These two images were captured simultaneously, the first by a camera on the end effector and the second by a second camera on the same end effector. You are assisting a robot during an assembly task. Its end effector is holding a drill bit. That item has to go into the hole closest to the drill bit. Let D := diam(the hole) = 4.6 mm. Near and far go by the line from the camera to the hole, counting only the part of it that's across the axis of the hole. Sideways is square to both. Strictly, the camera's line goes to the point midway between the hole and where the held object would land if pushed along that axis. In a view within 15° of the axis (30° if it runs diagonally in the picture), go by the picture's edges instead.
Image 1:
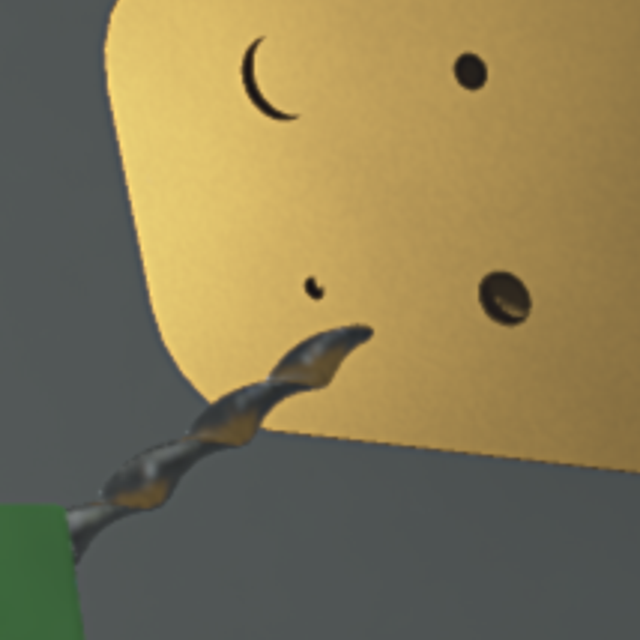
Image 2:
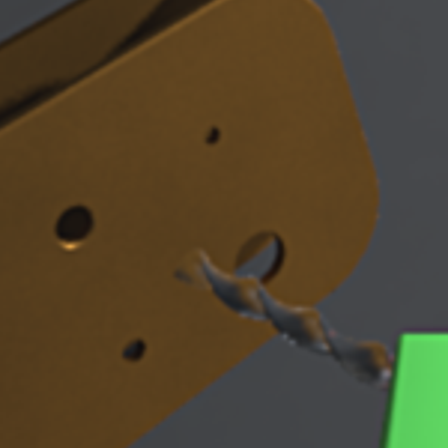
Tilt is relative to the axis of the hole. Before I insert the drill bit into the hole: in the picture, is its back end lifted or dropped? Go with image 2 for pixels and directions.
Lifted

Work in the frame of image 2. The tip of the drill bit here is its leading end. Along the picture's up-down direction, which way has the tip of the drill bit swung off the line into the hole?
Downward

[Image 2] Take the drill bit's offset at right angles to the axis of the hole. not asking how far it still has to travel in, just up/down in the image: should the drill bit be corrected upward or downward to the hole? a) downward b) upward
a

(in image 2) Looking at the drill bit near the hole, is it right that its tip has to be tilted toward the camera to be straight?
Yes

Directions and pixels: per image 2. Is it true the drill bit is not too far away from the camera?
No

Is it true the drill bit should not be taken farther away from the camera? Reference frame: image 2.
Yes
